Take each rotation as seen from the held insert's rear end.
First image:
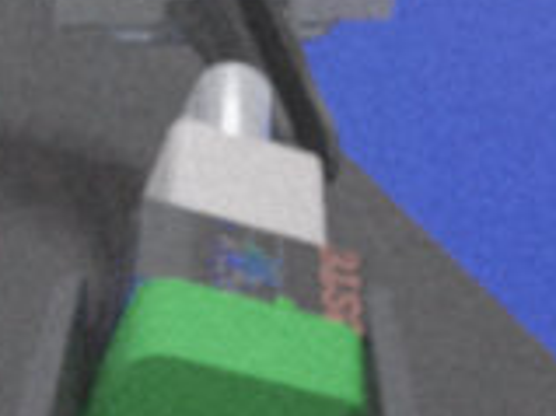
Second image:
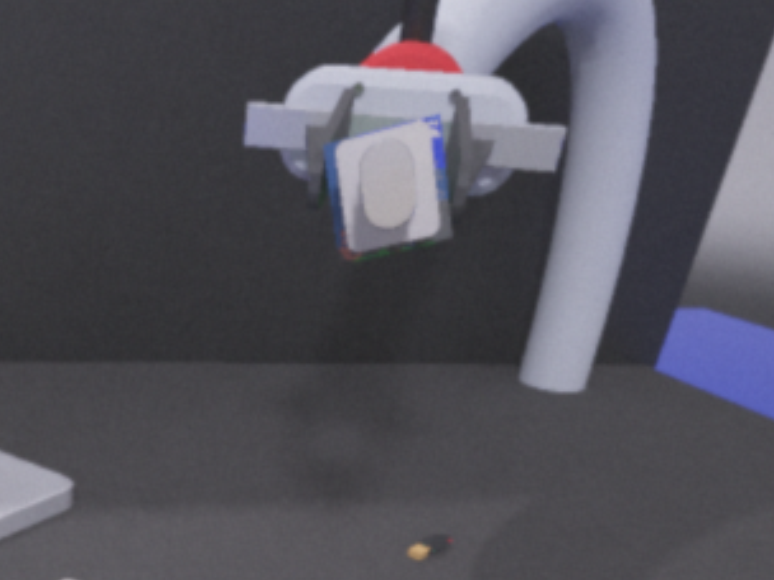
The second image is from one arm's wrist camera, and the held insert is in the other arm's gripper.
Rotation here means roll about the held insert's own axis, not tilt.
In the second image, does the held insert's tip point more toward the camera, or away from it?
Toward
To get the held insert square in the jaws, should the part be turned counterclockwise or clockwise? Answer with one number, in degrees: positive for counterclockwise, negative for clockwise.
18
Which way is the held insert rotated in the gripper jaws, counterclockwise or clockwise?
Clockwise
